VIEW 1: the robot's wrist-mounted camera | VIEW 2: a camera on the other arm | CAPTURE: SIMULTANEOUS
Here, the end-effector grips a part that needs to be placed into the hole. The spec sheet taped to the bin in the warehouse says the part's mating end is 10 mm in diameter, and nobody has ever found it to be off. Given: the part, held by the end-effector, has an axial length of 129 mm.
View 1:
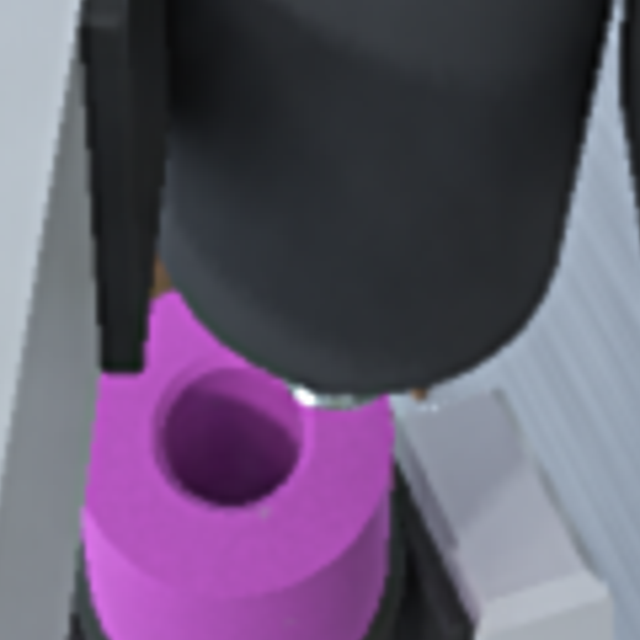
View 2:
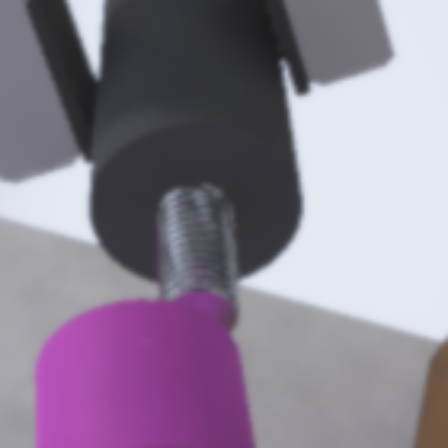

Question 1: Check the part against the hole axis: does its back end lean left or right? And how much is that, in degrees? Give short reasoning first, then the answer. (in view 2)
Tip at (199, 318)
50 mm back along its center line: (191, 80)
If it were straight, that would be at (166, 76)
The difference has a component of 24.4 px right
At about 6.81 px/mm, that's 24.4 / 6.81 = 3.6 mm
Its back end leans asin(3.6 / 50) = 4° that way, so its tip points left
Answer: right, 4°
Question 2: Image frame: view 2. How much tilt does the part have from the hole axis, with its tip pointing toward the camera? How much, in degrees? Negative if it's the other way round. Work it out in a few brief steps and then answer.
Tip at (199, 318)
50 mm back along its center line: (191, 80)
If it were straight, that would be at (166, 76)
The difference has a component of 7.1 px away from the camera
At about 5.51 px/mm, that's 7.1 / 5.51 = 1.3 mm
Its back end leans asin(1.3 / 50) = 1° that way, so its tip points toward the camera
Answer: 1
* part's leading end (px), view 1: (336, 350)
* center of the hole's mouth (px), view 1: (233, 430)
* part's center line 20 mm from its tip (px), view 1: (357, 200)
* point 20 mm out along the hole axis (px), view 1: (228, 300)
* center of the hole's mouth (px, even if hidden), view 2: (138, 372)
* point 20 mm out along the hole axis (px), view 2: (127, 256)
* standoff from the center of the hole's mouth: 8.1 mm
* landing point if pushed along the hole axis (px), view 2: (206, 367)
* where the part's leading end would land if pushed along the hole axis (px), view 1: (335, 401)
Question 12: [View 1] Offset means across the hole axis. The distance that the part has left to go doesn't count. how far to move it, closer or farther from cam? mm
closer, 2.1 mm
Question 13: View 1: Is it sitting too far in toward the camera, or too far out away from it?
Too far out away from it
